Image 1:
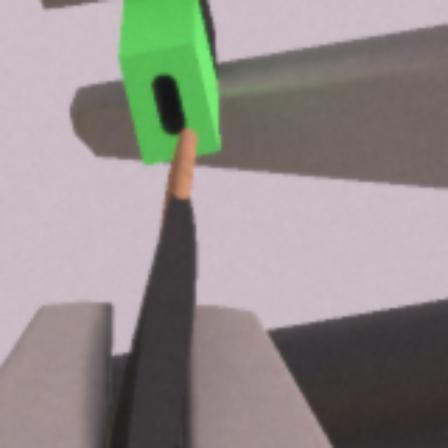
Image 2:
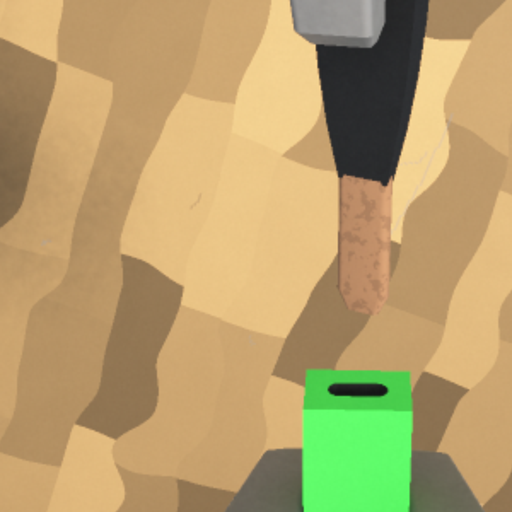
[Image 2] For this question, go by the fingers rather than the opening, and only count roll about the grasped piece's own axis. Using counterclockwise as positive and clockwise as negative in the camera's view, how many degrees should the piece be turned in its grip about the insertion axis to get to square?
+12°
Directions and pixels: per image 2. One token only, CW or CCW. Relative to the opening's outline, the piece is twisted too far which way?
CW
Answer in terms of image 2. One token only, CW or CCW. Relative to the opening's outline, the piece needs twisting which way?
CCW
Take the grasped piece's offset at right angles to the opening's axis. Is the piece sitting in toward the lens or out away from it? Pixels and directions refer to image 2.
in
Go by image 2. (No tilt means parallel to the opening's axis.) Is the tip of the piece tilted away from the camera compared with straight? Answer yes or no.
no
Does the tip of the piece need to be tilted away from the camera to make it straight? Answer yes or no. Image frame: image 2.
yes
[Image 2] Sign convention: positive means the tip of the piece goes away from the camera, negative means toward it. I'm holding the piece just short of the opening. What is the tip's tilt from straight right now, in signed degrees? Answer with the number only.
-3
